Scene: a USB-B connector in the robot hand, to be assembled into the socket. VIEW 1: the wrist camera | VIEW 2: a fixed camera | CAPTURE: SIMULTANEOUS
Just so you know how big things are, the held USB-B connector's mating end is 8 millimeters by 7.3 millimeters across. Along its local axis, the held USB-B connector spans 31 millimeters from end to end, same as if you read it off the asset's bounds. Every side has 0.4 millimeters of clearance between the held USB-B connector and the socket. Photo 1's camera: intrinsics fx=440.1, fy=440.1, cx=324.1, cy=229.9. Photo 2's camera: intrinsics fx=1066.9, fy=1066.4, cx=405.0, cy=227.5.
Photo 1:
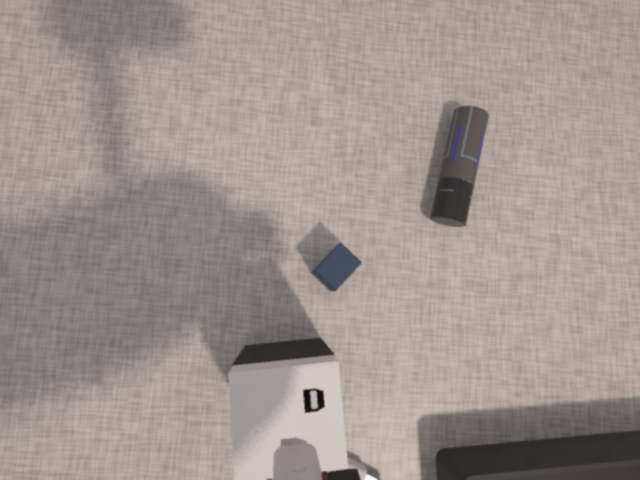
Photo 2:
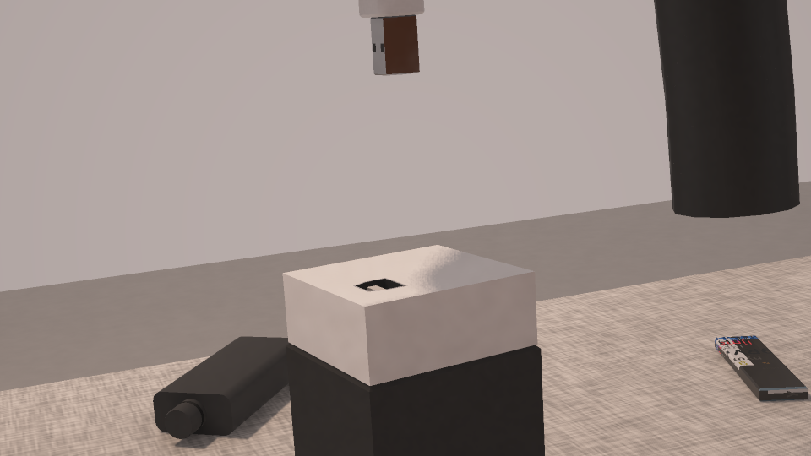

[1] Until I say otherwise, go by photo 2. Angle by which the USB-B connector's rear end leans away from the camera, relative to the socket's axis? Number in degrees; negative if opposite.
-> -1

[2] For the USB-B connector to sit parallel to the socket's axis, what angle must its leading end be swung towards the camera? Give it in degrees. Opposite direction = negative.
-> 1

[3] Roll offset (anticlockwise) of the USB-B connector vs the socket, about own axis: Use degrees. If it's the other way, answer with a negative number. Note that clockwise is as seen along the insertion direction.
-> -1

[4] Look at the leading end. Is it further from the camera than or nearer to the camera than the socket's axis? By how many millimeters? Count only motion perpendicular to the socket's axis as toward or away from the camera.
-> 7 mm further

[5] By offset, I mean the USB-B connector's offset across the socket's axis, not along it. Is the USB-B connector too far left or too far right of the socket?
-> right

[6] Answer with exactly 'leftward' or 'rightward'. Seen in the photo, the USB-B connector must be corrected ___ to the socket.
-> leftward
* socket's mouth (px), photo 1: [314, 400]
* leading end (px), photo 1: [294, 452]
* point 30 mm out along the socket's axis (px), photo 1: [321, 423]
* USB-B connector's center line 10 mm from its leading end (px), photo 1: [295, 466]
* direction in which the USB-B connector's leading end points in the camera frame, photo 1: [-0.10, 0.15, 0.98]
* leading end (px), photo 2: [395, 73]
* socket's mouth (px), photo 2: [378, 285]
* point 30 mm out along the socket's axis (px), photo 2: [369, 144]
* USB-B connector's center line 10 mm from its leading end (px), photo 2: [392, 25]
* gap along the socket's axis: 44 mm
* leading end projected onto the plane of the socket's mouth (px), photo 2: [407, 276]
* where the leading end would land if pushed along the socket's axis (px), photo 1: [291, 410]

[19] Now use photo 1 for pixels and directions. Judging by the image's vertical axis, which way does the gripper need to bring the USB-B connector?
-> Up
